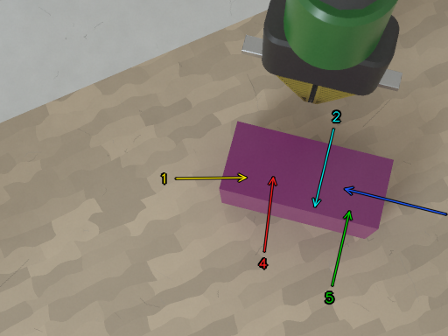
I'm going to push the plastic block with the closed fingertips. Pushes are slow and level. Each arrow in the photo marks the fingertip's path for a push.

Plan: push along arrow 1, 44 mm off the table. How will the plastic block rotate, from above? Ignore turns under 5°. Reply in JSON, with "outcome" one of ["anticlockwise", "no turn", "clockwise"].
{"outcome": "no turn"}

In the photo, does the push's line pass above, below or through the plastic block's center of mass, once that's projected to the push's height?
Through it

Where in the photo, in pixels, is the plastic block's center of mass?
[303, 182]
